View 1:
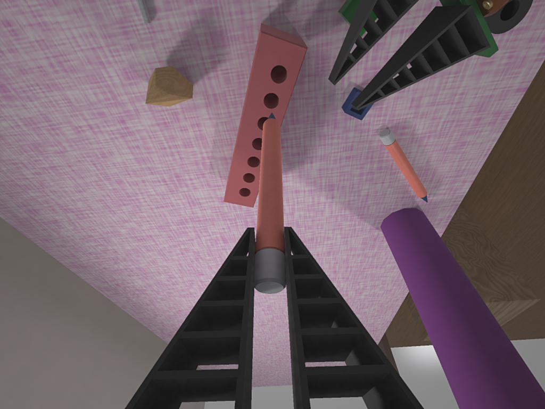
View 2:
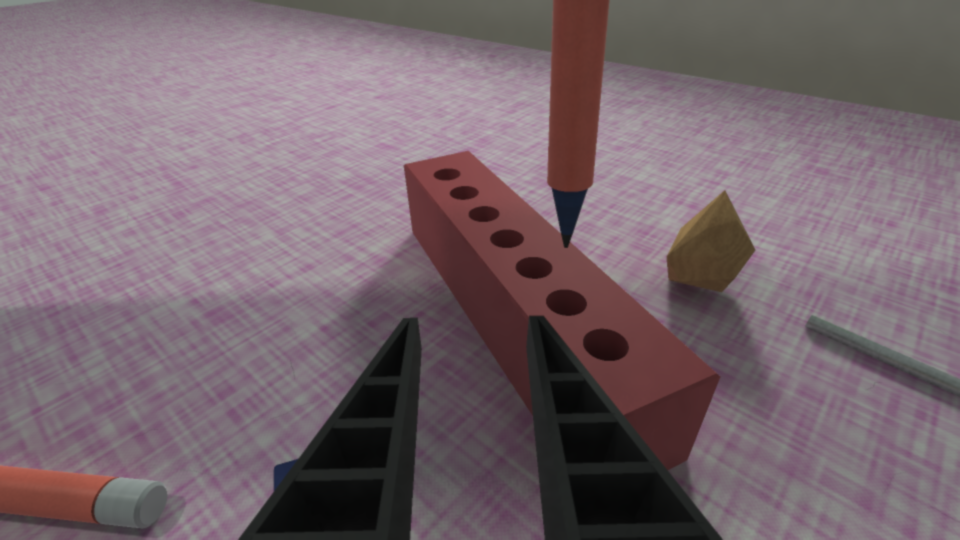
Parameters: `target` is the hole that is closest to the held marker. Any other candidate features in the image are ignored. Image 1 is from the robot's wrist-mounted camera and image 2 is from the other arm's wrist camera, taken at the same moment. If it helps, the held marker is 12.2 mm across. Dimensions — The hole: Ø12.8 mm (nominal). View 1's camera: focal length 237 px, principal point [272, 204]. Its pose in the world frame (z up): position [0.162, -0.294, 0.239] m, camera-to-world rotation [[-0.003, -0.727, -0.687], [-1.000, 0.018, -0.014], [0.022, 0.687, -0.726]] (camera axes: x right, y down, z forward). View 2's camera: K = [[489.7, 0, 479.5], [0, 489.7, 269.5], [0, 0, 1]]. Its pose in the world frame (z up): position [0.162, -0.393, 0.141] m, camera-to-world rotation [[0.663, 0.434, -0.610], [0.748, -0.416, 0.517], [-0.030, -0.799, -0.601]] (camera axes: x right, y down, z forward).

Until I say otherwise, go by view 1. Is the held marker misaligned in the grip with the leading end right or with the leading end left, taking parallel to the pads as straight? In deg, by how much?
right, 2°
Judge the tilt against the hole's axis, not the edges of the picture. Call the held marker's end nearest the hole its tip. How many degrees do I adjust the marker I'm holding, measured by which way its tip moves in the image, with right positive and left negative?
-2°
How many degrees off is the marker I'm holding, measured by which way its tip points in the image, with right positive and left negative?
2°
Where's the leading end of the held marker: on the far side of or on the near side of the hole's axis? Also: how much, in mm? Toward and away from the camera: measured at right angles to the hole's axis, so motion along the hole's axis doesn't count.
far side, 2.0 mm
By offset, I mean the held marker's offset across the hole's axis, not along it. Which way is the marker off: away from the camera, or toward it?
away
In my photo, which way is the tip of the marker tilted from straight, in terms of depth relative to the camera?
Toward the camera
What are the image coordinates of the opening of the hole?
[271, 100]
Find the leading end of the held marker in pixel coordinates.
[271, 113]
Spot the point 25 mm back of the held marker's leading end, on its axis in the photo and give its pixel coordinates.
[271, 130]
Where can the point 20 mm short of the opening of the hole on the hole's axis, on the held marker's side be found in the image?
[271, 110]
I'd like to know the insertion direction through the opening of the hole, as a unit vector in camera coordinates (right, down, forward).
[-0.02, -0.69, 0.73]
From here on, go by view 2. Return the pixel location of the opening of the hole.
[566, 302]
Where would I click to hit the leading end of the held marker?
[566, 247]
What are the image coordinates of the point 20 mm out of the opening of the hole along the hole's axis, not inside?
[571, 249]
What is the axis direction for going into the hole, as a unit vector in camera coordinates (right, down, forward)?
[0.03, 0.80, 0.60]
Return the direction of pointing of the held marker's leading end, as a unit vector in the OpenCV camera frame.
[0.04, 0.83, 0.55]
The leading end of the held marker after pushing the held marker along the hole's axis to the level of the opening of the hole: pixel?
[561, 299]
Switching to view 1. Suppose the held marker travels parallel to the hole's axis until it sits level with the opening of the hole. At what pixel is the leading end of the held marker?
[271, 103]
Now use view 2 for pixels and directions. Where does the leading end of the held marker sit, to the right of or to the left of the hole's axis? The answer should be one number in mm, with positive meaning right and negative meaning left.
-1.7
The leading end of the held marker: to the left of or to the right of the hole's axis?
left
